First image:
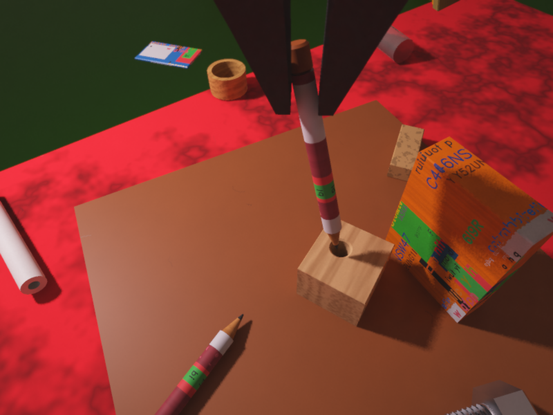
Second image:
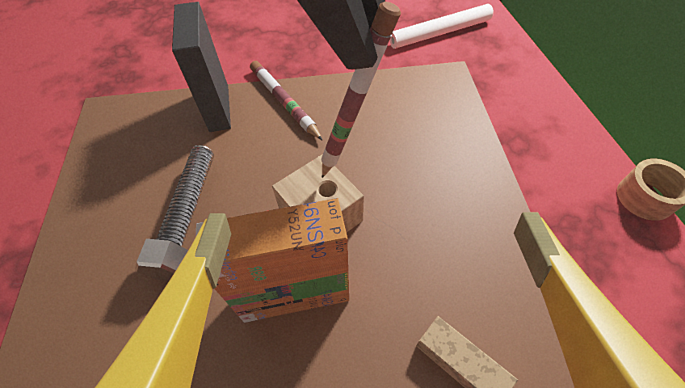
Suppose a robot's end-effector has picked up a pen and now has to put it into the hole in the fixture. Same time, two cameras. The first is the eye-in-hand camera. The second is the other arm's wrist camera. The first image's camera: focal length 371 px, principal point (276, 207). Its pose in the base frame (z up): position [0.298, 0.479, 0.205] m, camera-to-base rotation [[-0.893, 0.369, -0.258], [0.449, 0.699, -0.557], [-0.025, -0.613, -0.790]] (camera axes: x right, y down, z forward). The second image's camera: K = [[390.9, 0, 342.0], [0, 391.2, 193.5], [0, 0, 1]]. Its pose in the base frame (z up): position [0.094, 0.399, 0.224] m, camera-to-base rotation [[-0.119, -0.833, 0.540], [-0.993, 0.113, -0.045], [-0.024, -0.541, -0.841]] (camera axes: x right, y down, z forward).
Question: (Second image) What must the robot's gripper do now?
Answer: Tilt the pen's top 19.2 degrees left and 4.5 degrees towards the camera, pivoting on its bottom. Shift the pen 2.1 mm right and 4.5 mm towards the camera. Then guide it straight in.
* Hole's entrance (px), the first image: (340, 248)
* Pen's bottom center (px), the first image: (336, 248)
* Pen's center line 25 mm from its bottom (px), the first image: (329, 211)
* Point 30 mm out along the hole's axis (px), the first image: (347, 215)
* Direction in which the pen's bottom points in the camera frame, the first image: [0.24, 0.78, 0.58]
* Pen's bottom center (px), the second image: (322, 177)
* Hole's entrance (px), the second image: (327, 188)
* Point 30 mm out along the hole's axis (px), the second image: (323, 157)
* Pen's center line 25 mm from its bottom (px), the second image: (334, 148)
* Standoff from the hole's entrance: 5.8 mm
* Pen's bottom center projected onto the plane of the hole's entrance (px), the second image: (323, 183)
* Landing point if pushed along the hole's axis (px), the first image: (335, 254)
